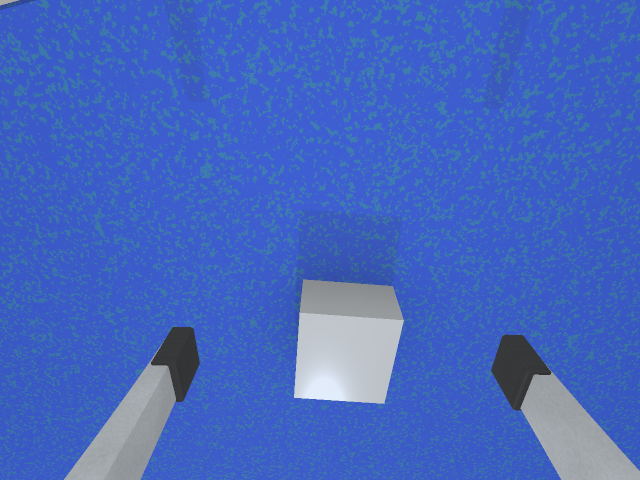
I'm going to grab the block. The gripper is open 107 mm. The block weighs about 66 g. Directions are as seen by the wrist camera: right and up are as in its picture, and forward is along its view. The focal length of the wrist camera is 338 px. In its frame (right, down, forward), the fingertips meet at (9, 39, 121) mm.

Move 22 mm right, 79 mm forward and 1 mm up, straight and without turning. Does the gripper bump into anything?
Yes.

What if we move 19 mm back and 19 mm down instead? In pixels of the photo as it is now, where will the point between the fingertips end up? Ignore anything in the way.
(351, 431)

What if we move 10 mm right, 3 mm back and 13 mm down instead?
(376, 390)

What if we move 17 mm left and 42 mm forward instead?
(303, 321)

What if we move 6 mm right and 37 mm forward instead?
(352, 324)
